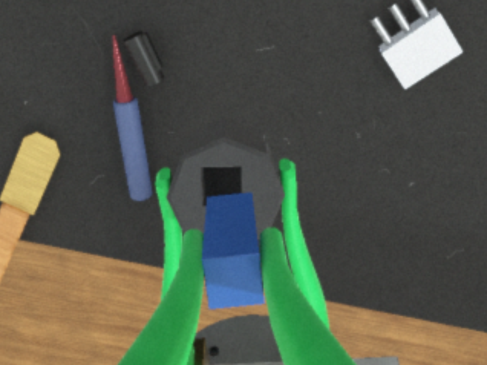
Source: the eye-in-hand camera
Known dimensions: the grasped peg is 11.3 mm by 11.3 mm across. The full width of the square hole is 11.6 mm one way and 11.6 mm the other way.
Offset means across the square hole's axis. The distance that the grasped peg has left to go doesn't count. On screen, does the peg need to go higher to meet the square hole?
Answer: Yes
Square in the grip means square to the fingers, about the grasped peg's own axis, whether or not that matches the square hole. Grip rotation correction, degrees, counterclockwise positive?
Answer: -5°
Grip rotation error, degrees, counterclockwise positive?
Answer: +5°
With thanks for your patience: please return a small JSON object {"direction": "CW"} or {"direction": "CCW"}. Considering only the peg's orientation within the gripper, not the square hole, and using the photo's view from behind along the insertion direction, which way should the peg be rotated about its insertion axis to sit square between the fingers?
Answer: {"direction": "CW"}
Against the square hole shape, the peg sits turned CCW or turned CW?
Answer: CCW
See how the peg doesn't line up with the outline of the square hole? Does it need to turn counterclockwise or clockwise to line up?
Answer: clockwise
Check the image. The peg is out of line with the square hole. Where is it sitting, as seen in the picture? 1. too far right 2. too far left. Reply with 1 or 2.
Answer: 1
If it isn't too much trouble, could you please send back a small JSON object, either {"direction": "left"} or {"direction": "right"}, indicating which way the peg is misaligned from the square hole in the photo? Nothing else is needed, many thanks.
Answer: {"direction": "right"}
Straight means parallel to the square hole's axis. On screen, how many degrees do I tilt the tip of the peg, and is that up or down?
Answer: 4°, down
